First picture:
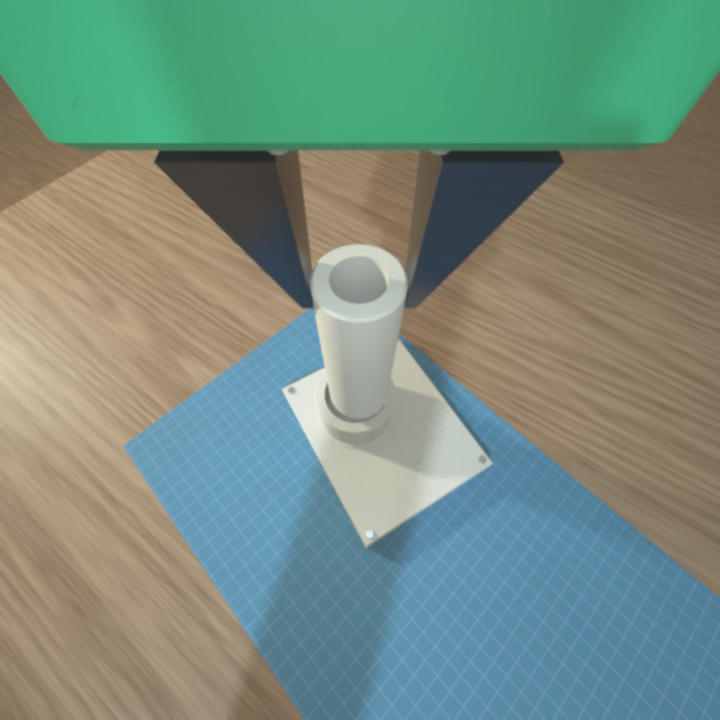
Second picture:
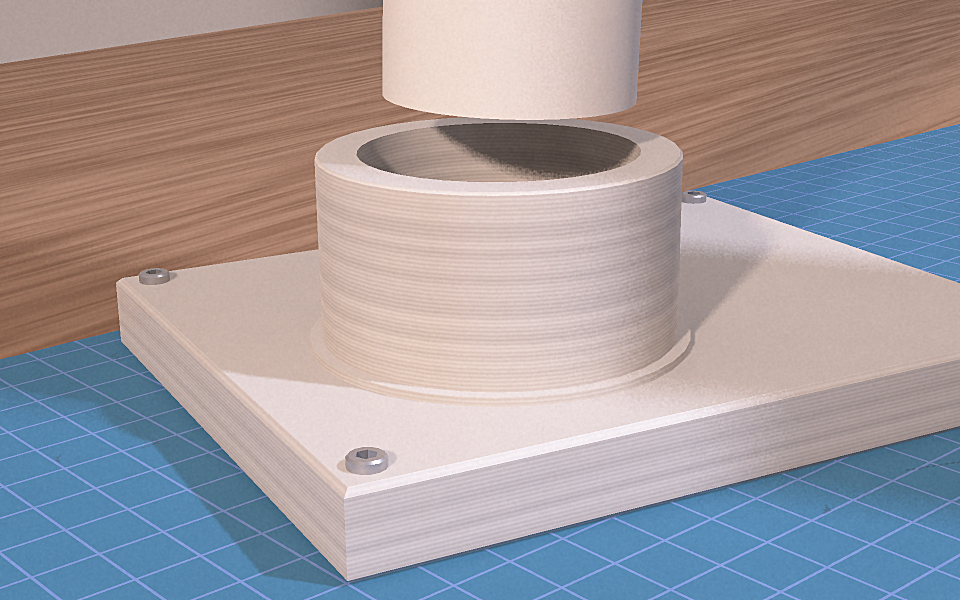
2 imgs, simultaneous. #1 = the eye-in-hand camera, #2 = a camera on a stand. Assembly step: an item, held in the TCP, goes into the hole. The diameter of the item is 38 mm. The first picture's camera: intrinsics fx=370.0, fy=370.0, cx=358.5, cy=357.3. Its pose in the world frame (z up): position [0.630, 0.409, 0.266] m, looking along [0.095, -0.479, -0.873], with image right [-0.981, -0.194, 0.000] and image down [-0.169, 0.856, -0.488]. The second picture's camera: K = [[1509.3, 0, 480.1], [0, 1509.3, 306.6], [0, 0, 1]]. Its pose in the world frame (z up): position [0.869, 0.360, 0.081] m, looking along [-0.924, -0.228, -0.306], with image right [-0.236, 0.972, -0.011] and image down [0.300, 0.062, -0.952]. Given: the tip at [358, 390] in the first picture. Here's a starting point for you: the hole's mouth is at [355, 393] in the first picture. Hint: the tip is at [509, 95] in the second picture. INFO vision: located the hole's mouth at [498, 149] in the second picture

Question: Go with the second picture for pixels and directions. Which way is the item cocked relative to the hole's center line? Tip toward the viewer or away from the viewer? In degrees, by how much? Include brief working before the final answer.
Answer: If it were straight, the item would be seen about 80° from end-on
It's seen about 80° from end-on
Its back end leans 80 - 80 = 0°
=> 0°

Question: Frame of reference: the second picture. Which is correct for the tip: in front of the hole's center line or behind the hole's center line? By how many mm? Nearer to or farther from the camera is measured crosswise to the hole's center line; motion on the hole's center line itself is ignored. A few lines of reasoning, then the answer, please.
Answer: The second picture: tip at [509, 95], hole at [498, 149]
The first picture: tip at [358, 390], hole at [355, 393]
Let g be the gap along the axis, d the offset away from the second picture's camera, and s the offset to the right in the second picture
s ≈ 1.7 mm
In the second picture it looks 8.0 mm out along the axis: 0.98 g + 0.21 d = 8.0
In the first picture it looks 2.1 mm across the axis (right is positive): 1.0 d + 0.01 s = 2.1
Solving: g = 7.7 mm, d = 2.1 mm
=> Behind, 2.1 mm

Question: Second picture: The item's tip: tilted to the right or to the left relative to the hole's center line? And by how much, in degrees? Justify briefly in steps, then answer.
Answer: Tip at [509, 95]
10 mm back along its center line: [511, 28]
If it were straight, that would be at [508, 28]
The difference has a component of 2.5 px to the right
At about 6.79 px/mm, that's 2.5 / 6.79 = 0.4 mm
Its back end leans asin(0.4 / 10) = 2° that way, so its tip points to the left
=> Left, 2°

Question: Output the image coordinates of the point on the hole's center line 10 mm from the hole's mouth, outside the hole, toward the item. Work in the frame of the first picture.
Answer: [355, 387]

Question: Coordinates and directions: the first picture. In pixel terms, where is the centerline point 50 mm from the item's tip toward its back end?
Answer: [358, 355]

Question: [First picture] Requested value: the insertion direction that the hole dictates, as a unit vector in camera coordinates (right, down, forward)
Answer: [0.00, 0.49, 0.87]

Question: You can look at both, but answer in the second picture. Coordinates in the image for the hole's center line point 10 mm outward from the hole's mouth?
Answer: [498, 83]

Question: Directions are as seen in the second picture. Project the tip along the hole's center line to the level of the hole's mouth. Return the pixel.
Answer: [509, 146]

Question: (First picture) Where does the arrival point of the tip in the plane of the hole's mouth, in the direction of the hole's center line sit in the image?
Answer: [358, 395]
